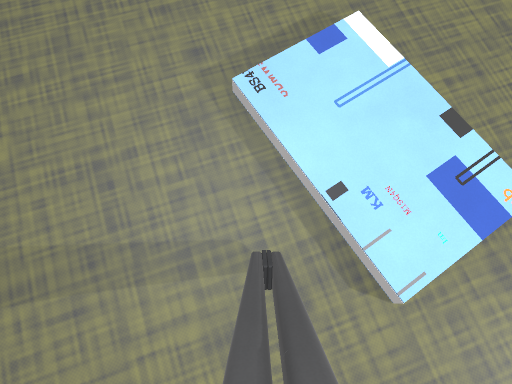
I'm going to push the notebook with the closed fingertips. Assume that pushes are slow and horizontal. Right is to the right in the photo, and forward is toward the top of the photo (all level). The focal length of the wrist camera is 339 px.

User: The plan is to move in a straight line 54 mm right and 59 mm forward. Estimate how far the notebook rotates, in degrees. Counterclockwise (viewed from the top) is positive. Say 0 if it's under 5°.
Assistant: 0

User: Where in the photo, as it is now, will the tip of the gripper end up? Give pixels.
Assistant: (368, 146)
